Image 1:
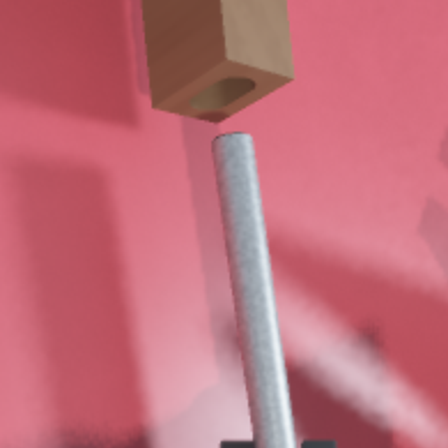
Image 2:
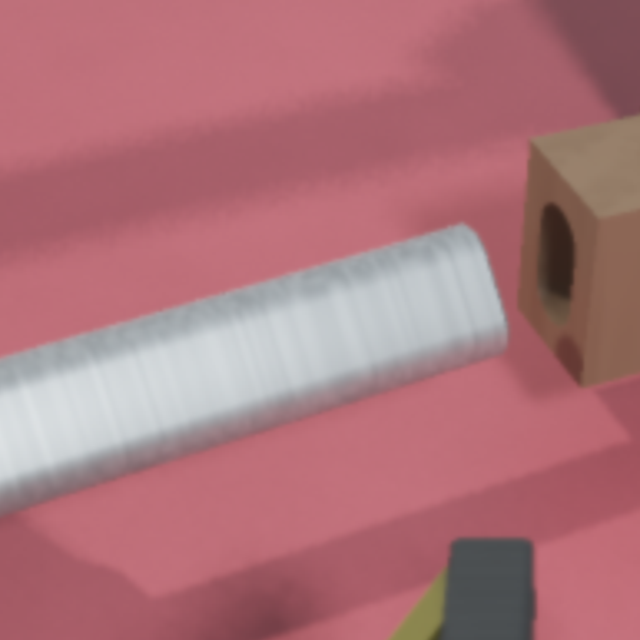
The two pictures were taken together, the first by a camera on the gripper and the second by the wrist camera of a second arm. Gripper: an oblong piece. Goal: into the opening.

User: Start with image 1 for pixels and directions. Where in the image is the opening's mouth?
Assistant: (222, 94)

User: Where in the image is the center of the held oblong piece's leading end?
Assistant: (231, 144)

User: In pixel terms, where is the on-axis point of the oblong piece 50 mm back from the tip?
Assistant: (272, 425)

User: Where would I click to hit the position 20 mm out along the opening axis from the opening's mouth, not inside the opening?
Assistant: (233, 206)

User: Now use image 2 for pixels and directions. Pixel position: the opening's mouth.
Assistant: (555, 265)

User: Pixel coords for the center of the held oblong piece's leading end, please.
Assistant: (484, 289)

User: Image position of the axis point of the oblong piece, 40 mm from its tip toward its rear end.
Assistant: (113, 403)

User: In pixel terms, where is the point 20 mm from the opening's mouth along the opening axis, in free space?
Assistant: (378, 308)

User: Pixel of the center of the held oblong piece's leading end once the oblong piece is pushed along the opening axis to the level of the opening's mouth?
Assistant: (560, 270)

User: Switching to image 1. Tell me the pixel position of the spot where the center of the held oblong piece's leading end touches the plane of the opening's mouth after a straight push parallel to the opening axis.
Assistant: (226, 95)

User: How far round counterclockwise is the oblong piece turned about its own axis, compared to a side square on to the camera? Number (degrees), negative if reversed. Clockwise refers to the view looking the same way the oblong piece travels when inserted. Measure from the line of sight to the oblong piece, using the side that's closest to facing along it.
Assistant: -0.6

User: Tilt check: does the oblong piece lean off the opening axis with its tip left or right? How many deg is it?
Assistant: left, 2.3°

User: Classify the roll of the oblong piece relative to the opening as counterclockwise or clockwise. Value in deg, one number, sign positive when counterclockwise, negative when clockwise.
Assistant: +41.3

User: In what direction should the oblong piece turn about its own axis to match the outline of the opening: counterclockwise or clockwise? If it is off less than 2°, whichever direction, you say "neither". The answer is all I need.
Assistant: clockwise

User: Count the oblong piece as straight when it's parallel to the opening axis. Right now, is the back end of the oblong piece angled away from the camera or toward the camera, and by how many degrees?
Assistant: Away from the camera, 3.1 degrees

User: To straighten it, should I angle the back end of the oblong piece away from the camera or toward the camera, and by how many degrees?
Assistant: Toward the camera, 3.1 degrees
